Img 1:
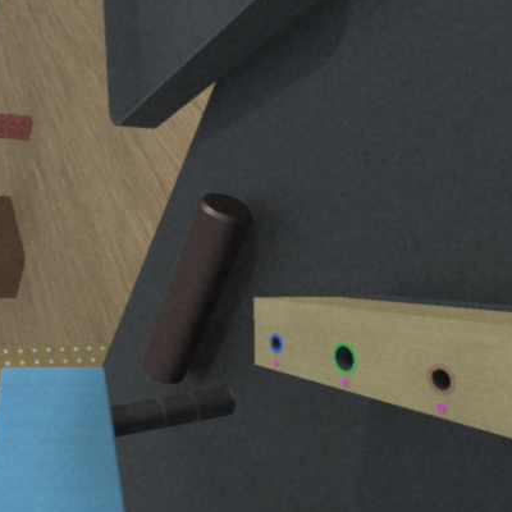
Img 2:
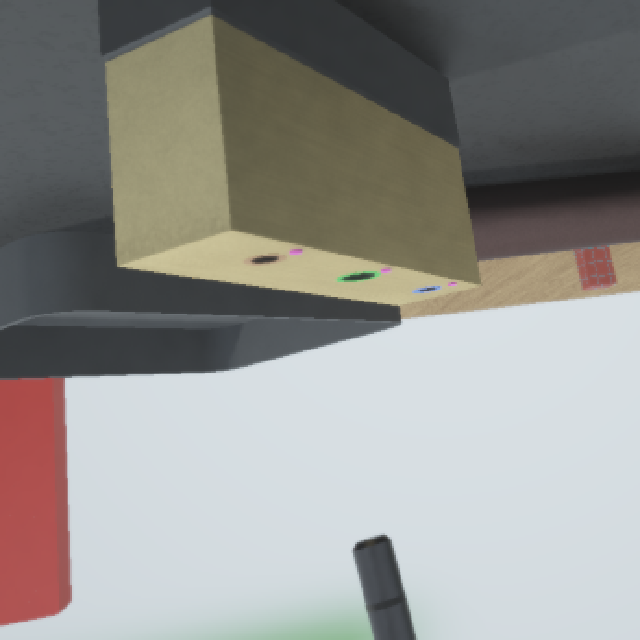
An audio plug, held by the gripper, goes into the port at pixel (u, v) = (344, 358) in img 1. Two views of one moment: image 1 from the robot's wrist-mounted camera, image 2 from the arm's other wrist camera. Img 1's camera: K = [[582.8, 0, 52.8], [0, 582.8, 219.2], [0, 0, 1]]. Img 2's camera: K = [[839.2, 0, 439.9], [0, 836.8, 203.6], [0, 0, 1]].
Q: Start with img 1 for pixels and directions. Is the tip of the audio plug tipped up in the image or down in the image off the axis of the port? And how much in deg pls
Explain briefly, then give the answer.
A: Tip at (230, 399)
20 mm back along its center line: (145, 415)
If it were straight, that would be at (146, 405)
The difference has a component of 10.3 px down in the image
At about 5.02 px/mm, that's 10.3 / 5.02 = 2.1 mm
Its back end leans asin(2.1 / 20) = 6° that way, so its tip points up in the image
Answer: Up, 6°

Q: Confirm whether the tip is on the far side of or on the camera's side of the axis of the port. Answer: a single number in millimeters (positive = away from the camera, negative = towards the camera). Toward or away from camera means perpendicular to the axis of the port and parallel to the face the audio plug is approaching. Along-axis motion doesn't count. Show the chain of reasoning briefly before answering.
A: Img 1: tip at (230, 399), port at (344, 358)
Img 2: tip at (370, 538), port at (358, 276)
Let g be the gap along the axis, d the offset away from img 1's camera, and s the offset downward in img 1
s ≈ 8.1 mm
In img 1 it looks 23.9 mm out along the axis: 0.74 g + 0.67 d - 0.02 s = 23.9
In img 2 it looks 40.9 mm out along the axis: 0.98 g + 0.15 d - 0.14 s = 40.9
Solving: g = 45.0 mm, d = -13.8 mm
Answer: -13.8

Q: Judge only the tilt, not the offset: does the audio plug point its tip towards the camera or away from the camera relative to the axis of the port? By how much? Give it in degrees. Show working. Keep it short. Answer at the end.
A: Tip at (230, 399)
20 mm back along its center line: (145, 415)
If it were straight, that would be at (146, 405)
The difference has a component of 3.0 px away from the camera
At about 2.03 px/mm, that's 3.0 / 2.03 = 1.5 mm
Its back end leans asin(1.5 / 20) = 4° that way, so its tip points towards the camera
Answer: Towards, 4°

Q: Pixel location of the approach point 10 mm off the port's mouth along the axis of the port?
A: (313, 359)

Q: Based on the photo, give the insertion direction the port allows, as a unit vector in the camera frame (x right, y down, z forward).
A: [0.96, 0.03, 0.28]

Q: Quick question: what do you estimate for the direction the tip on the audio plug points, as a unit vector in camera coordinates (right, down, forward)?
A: [0.97, -0.09, 0.24]

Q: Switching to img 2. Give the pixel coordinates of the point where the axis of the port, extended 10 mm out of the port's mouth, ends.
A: (365, 328)

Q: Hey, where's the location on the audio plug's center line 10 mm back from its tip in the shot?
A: (386, 604)

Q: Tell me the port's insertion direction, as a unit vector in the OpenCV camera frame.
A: [-0.16, -0.95, 0.27]

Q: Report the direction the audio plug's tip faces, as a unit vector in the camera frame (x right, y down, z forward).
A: [-0.28, -0.92, 0.27]

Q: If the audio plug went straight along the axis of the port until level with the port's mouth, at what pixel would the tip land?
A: (335, 261)

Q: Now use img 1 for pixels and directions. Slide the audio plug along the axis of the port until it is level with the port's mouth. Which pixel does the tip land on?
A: (392, 388)
